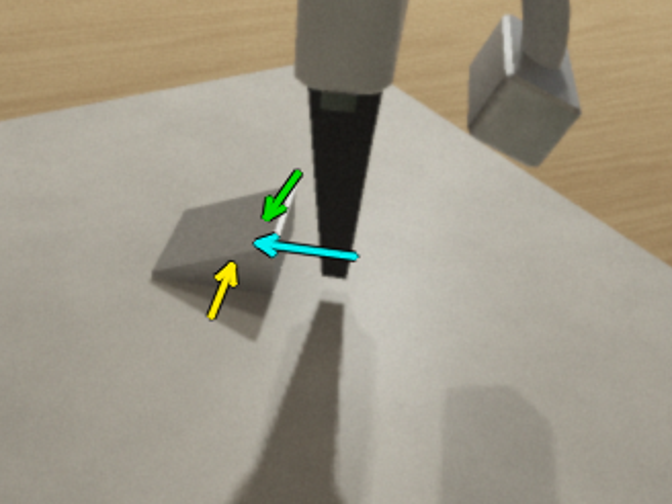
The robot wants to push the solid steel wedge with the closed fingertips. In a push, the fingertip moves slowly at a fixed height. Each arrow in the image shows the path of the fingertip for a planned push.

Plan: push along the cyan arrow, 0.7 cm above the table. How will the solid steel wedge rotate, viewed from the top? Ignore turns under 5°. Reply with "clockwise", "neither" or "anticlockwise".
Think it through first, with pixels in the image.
The push goes from (354, 256) to (258, 243).
In the image, it goes mostly left.
The center of mass is at (240, 239).
The push's line passes through the center of mass.
Pushing left, through the center of mass, slides it with almost no turn.
Answer: neither
